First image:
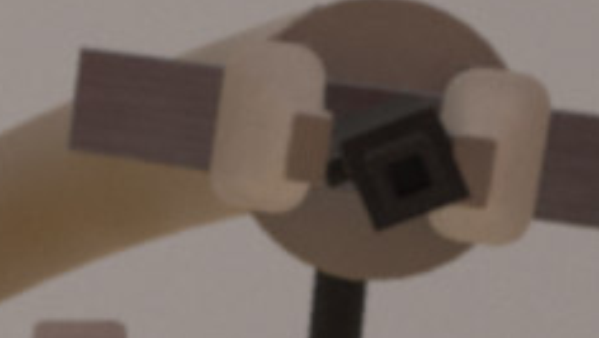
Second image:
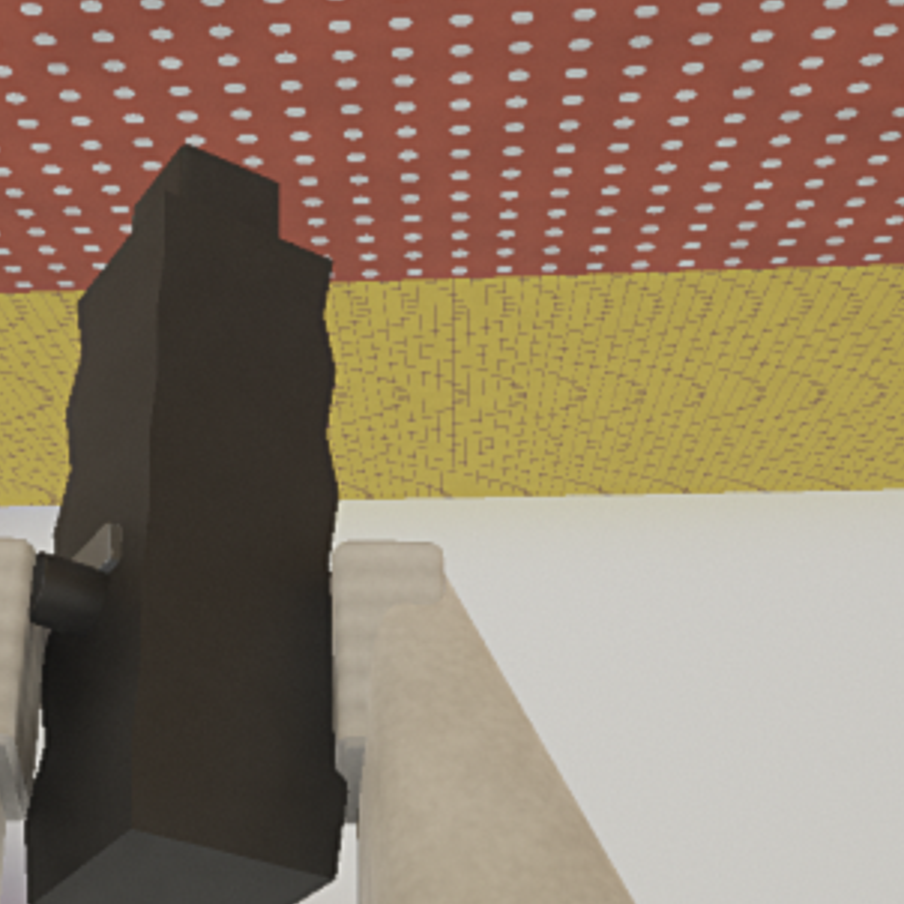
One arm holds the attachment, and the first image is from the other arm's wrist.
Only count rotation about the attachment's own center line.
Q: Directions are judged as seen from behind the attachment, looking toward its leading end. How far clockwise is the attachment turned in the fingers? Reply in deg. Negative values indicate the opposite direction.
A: 30.6
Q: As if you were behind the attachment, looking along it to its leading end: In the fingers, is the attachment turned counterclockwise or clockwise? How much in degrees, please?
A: 30.6° clockwise
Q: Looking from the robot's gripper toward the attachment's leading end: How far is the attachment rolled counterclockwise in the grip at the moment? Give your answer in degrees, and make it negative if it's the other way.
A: -30.6
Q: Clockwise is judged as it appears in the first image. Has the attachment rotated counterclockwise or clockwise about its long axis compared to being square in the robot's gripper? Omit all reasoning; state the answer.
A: counterclockwise
